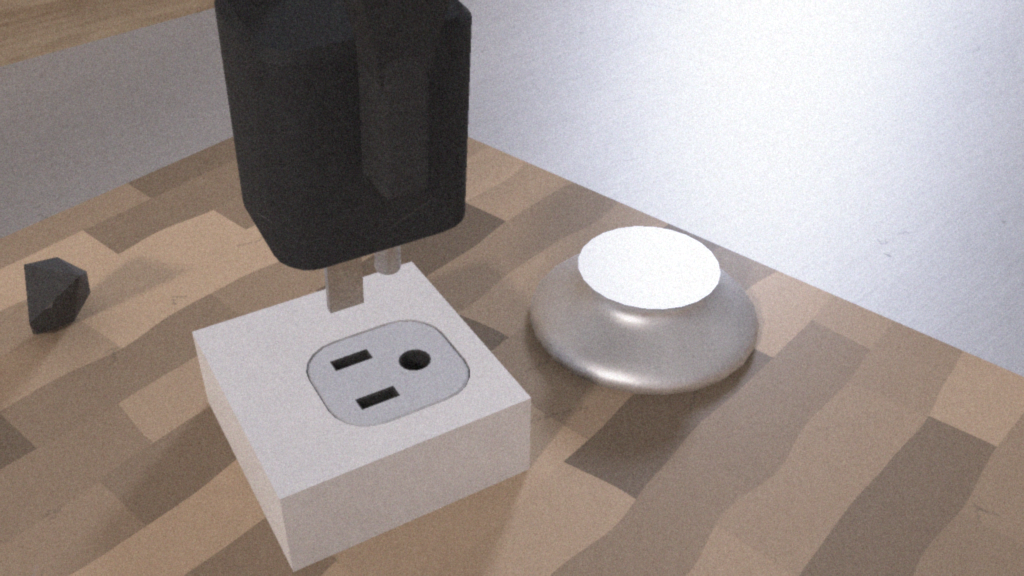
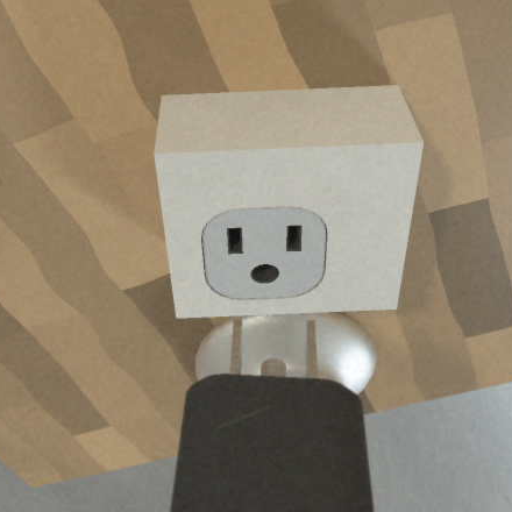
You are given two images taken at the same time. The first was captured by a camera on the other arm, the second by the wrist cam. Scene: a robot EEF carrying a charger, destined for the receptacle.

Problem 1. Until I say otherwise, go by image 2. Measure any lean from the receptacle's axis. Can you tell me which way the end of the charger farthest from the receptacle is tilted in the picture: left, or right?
Left
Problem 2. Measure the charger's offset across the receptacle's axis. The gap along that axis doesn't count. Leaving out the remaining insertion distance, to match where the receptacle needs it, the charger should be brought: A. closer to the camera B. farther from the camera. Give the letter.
B
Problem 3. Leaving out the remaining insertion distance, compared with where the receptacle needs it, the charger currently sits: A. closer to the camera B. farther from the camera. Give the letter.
A
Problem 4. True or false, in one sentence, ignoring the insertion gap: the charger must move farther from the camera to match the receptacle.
True, it must move farther from the camera.
